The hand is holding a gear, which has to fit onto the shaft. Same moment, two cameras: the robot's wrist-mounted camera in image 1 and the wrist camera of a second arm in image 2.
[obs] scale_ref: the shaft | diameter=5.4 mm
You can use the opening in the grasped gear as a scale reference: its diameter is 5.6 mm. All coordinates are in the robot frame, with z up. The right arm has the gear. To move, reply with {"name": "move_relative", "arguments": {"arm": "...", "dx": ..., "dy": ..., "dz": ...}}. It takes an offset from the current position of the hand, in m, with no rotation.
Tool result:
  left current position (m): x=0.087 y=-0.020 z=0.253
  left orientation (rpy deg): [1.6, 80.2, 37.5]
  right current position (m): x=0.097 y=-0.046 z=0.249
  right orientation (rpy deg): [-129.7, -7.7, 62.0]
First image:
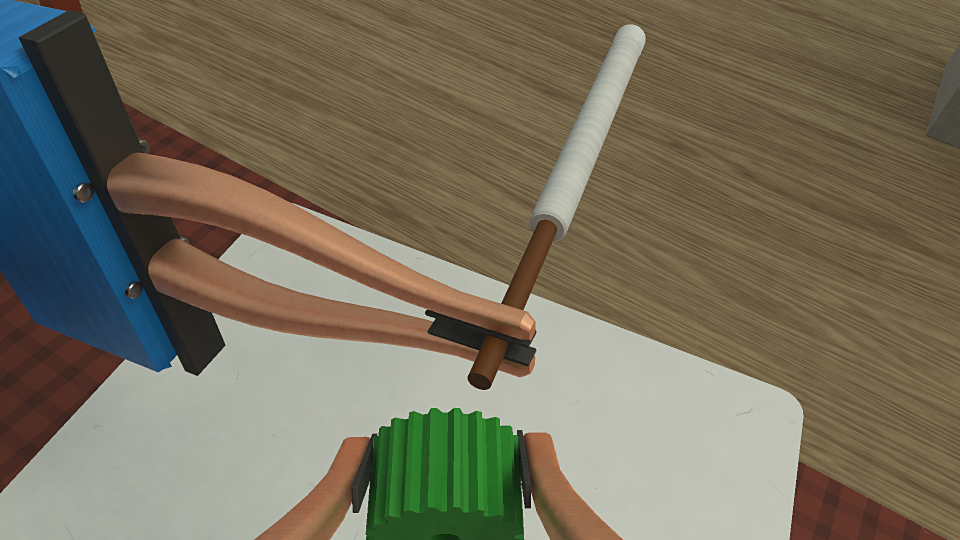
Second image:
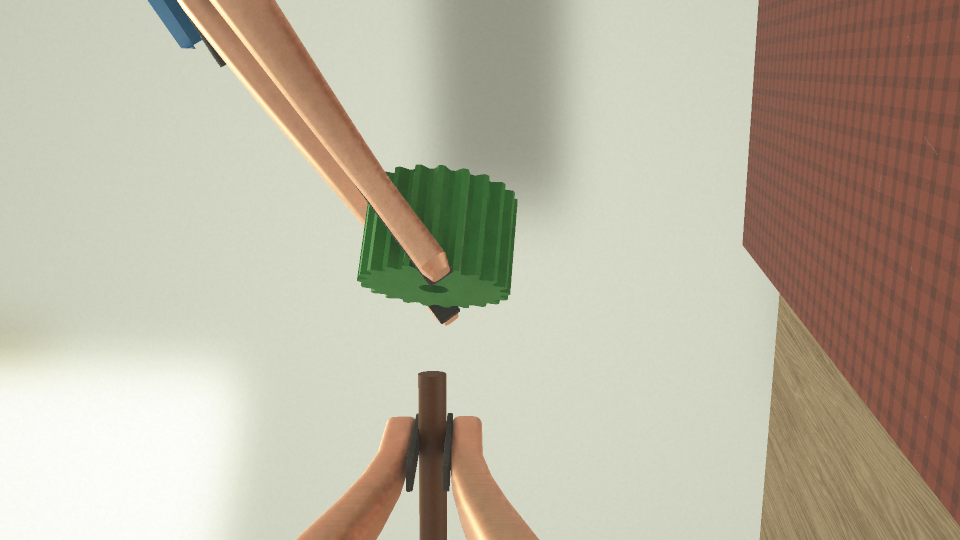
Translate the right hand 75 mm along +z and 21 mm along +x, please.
{"name": "move_relative", "arguments": {"arm": "right", "dx": 0.021, "dy": 0.000, "dz": 0.075}}
